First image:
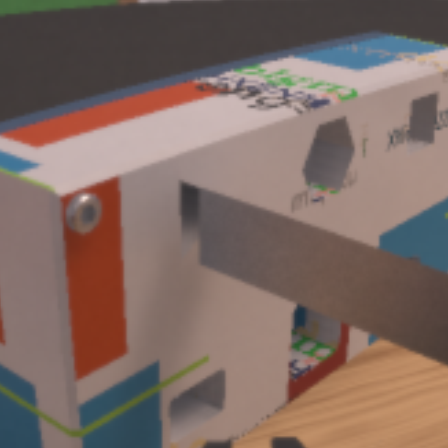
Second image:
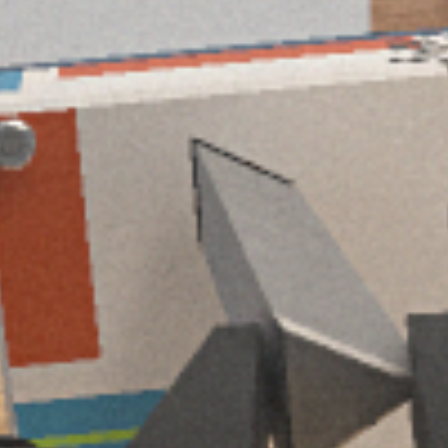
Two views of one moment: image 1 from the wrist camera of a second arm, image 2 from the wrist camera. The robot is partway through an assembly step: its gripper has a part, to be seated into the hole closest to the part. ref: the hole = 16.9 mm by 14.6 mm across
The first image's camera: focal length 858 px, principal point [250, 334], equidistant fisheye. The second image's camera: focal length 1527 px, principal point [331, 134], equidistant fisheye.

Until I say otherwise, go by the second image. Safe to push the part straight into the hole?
Yes. It's lined up and straight, so push it straight in.
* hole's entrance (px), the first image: [197, 213]
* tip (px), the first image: [212, 218]
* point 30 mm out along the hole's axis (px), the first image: [321, 258]
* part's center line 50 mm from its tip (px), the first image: [438, 301]
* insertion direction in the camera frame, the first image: [-0.77, -0.34, 0.54]
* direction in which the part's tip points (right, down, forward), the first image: [-0.77, -0.34, 0.53]
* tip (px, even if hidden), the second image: [232, 195]
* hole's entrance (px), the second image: [228, 190]
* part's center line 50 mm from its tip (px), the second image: [282, 296]
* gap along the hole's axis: 4 mm
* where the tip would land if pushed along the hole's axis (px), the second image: [229, 189]
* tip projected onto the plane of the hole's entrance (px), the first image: [198, 213]
